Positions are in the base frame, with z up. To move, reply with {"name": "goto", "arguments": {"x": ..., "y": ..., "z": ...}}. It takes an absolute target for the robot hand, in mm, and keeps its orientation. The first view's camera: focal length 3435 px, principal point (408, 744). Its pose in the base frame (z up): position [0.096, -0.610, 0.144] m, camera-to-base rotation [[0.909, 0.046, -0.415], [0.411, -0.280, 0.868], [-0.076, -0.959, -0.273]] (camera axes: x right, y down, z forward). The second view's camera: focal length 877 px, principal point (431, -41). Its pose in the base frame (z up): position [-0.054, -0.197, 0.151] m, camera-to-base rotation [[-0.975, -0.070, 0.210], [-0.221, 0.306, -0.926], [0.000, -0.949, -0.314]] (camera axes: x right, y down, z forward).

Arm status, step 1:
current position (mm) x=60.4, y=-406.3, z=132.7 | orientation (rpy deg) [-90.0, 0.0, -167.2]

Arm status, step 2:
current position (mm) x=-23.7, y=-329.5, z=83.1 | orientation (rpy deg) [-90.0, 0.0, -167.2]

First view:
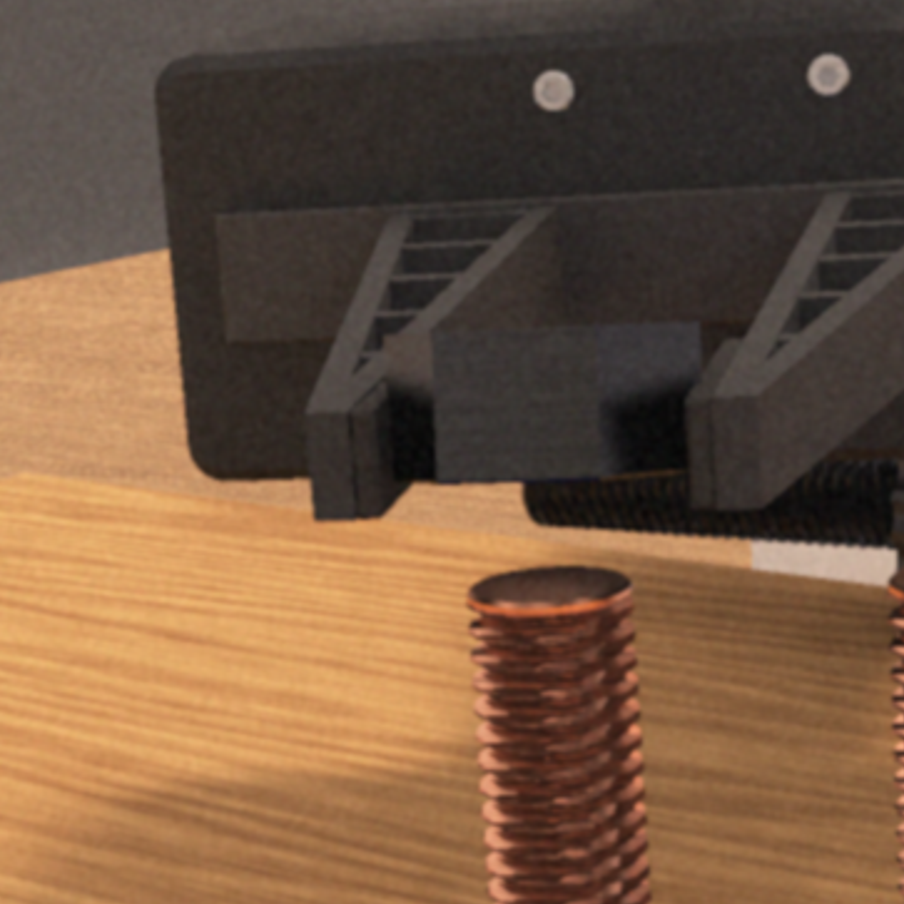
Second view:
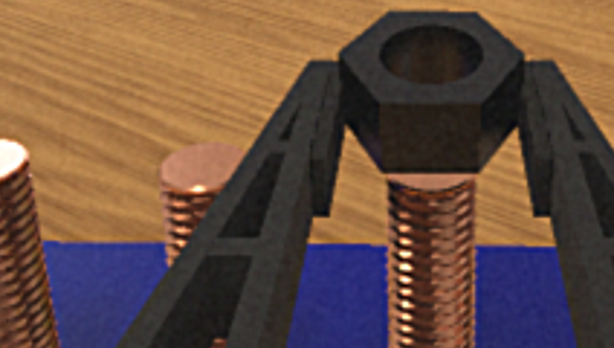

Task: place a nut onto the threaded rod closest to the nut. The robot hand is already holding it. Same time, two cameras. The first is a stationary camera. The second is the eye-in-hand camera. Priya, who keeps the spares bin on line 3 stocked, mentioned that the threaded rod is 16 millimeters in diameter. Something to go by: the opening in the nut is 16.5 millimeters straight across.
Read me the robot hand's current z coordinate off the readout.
83.1
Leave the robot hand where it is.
{"name": "goto", "arguments": {"x": -23.7, "y": -329.5, "z": 83.1}}
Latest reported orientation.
[-90.0, 0.0, -167.2]
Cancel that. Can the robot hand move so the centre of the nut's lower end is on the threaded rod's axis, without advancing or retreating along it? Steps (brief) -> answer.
Now at x=-23.7, y=-329.5, z=83.1
Move by x=0.5, y=-2.2, z=0.0
x: -23.7 + 0.5 = -23.2
y: -329.5 - 2.2 = -331.7
z: 83.1 + 0.0 = 83.1
So: {"name": "goto", "arguments": {"x": -23.2, "y": -331.7, "z": 83.1}}
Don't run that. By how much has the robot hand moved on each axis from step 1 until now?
x=-84.1, y=76.8, z=-49.6
